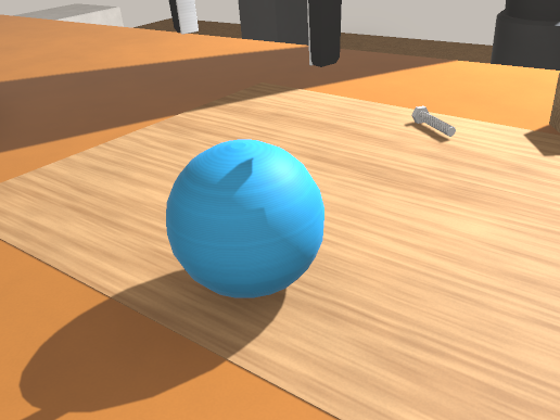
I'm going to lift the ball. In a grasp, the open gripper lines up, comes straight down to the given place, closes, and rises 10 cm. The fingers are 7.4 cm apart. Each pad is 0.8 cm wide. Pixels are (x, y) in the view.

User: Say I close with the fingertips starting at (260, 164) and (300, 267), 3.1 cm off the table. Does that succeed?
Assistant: Yes.
